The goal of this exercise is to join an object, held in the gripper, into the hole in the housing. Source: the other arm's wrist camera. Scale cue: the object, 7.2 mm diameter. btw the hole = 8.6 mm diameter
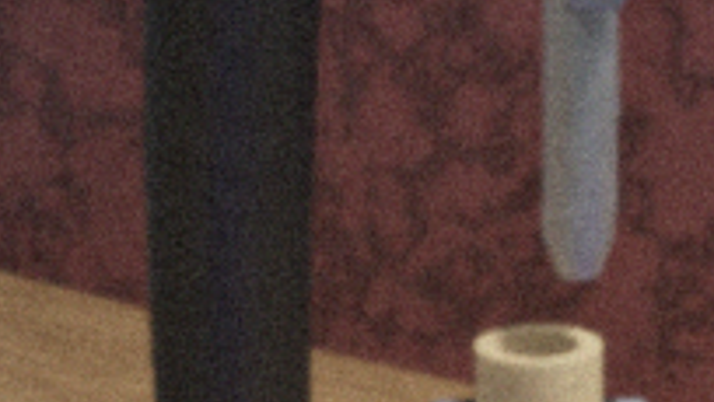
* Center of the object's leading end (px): (578, 274)
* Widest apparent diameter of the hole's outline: 84 px
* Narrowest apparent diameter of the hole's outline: 26 px
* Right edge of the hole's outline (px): (580, 344)
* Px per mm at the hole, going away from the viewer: 3.1
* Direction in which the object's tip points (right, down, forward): [-0.01, 0.98, 0.21]

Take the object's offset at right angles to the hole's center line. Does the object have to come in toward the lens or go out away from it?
in

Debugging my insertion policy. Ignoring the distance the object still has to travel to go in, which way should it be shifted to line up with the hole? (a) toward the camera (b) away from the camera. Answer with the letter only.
a
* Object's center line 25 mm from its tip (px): (581, 27)

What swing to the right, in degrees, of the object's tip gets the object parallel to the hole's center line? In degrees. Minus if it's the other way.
0
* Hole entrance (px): (538, 344)
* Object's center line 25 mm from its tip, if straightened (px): (579, 27)
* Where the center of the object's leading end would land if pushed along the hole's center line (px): (577, 338)
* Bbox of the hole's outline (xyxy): [496, 331, 580, 357]
